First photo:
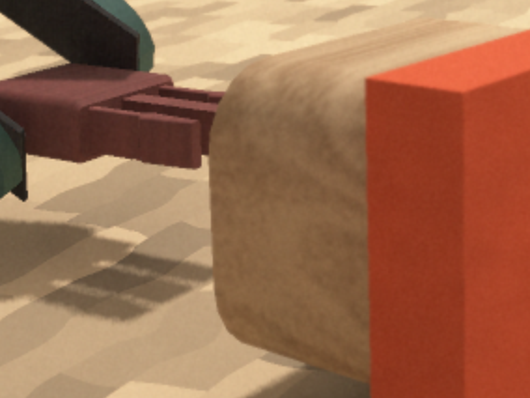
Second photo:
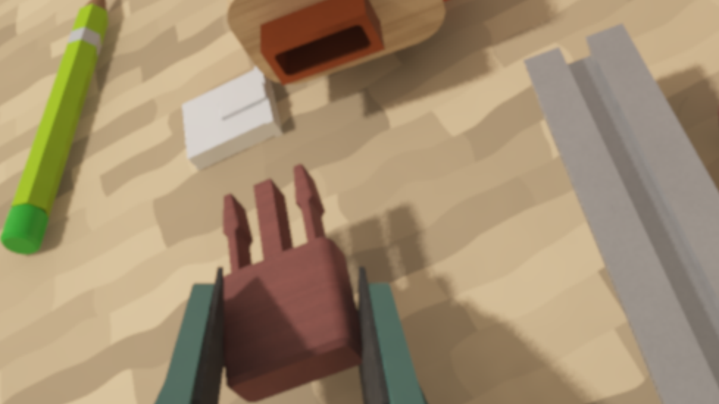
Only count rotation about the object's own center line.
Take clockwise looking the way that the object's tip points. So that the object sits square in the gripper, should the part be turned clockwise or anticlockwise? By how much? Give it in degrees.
26° clockwise

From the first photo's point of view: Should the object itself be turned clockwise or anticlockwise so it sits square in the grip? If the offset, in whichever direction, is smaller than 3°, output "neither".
anticlockwise

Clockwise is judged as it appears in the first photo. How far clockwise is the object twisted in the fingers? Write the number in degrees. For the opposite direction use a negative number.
26

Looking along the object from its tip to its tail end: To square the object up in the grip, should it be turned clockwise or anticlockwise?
anticlockwise
